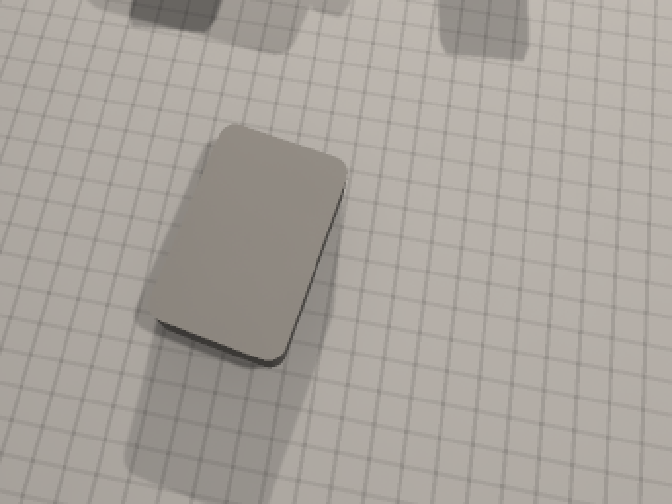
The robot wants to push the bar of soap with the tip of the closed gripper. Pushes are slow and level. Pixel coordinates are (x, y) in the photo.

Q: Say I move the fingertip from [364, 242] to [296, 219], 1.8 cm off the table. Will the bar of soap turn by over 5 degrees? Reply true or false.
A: true
